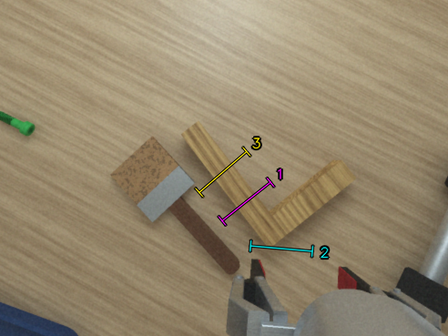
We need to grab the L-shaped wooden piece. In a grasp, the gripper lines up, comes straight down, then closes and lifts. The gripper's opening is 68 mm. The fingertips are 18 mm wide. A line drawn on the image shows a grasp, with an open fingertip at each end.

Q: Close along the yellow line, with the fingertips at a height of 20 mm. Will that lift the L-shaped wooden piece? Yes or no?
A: Yes
